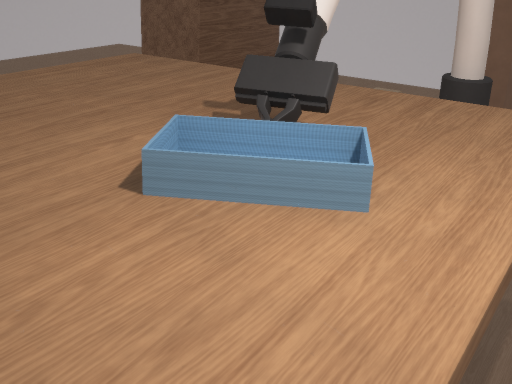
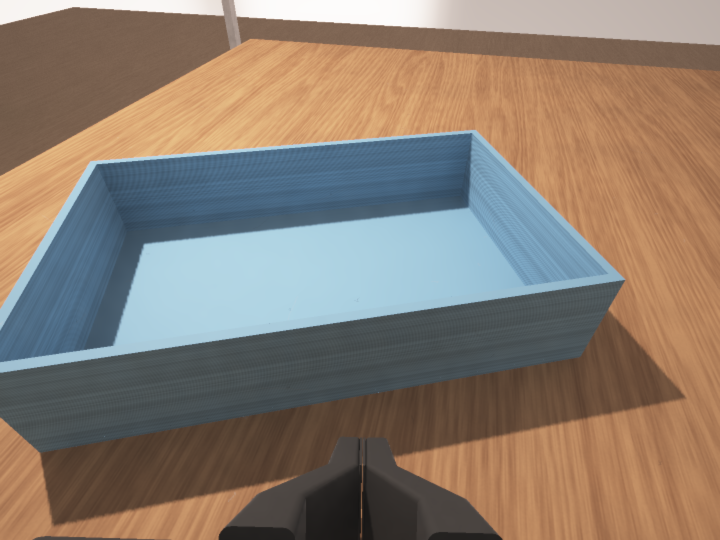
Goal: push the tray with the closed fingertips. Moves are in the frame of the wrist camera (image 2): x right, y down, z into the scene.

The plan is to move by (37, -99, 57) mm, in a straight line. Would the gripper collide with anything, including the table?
Yes.

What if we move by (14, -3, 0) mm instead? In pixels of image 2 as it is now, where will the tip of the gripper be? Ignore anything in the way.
(407, 464)

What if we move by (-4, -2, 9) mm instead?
(348, 455)
